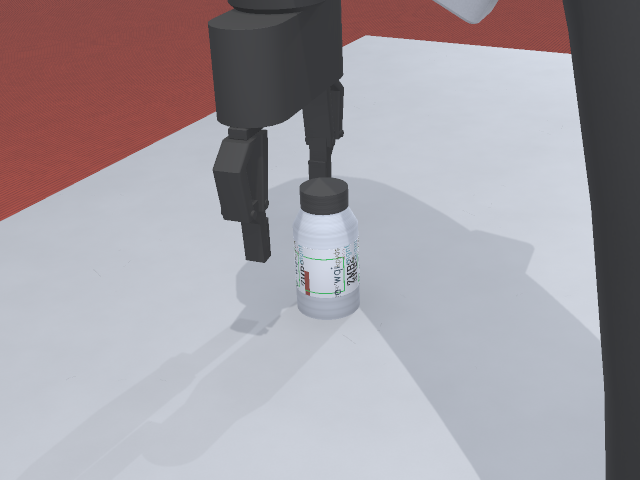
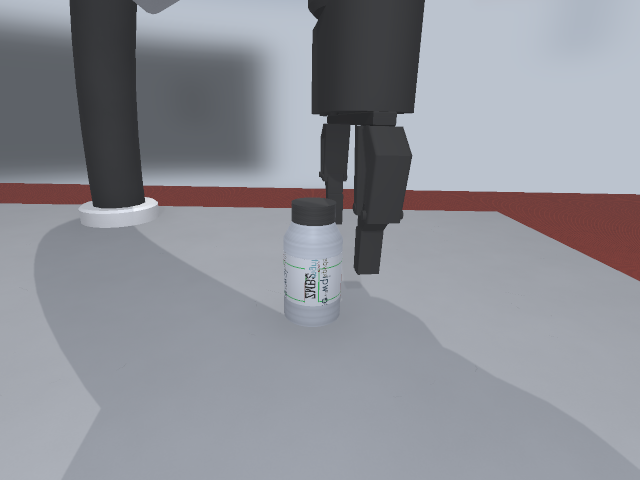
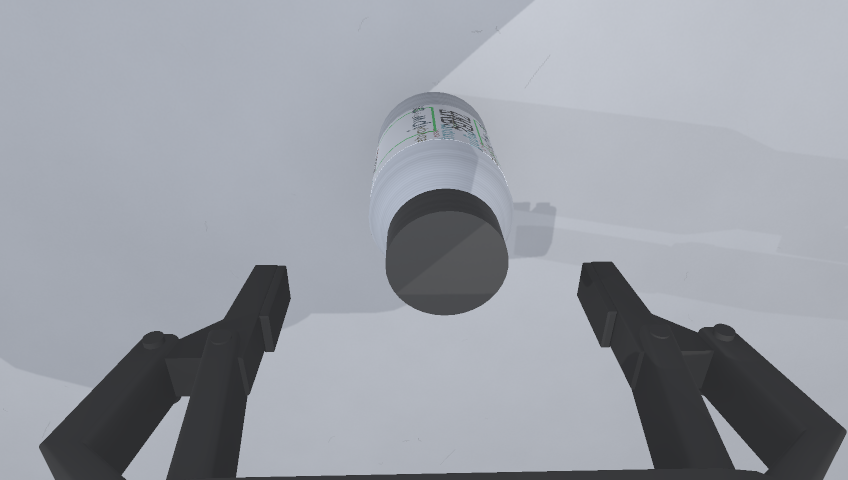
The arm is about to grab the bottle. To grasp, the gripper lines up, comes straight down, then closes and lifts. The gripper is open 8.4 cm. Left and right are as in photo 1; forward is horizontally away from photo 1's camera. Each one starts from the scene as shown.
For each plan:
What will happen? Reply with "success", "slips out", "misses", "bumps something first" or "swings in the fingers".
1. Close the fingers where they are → slips out
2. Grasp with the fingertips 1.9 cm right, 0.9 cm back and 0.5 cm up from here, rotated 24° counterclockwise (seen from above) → success
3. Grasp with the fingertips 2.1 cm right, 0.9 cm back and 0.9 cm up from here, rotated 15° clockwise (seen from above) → success
